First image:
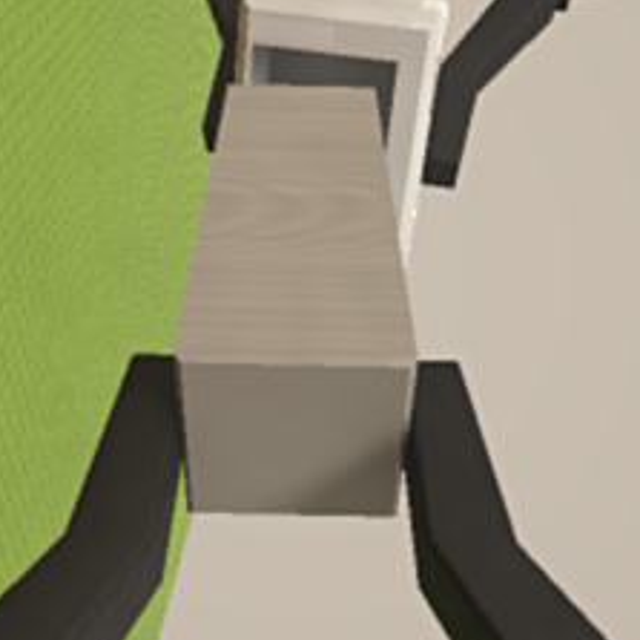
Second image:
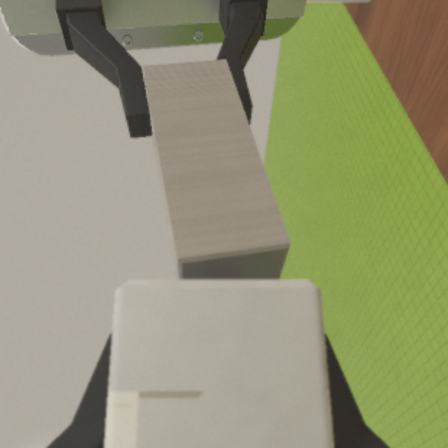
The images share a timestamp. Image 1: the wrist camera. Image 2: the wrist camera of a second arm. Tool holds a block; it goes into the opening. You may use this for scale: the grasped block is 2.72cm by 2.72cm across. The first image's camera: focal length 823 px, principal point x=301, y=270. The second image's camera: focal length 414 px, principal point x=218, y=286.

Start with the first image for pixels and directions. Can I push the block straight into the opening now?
No. Tilt the block's back end 9° to the left and 14° toward the top of the picture, pivoting on its tip. Twist it 3° clockwise, as seen from its back end. Shift the block 2.1 mm to the right and 3.4 mm toward the top of the picture. Then guide it straight in.
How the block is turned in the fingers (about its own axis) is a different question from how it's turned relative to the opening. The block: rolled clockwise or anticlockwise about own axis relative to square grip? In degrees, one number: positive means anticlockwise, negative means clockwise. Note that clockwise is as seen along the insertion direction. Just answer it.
0
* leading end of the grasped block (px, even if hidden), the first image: x=300, y=150
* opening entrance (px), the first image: x=316, y=126
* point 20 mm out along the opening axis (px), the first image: x=298, y=147
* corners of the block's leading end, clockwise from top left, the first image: x=233, y=86, x=369, y=90, x=361, y=208, x=236, y=205
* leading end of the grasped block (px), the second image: x=231, y=283
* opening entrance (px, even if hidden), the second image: x=225, y=305
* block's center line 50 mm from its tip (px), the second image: x=199, y=151
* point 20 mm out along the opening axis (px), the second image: x=224, y=231
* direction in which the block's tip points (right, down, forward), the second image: [0.19, 0.85, -0.49]
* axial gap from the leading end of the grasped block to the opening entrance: 6.8 mm
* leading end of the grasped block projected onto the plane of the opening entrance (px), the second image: x=232, y=309
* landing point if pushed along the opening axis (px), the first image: x=306, y=142
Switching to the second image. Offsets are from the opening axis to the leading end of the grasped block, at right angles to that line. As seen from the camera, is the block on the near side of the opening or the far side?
far
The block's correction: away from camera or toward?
Toward the camera.
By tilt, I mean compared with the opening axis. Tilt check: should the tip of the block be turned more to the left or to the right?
left
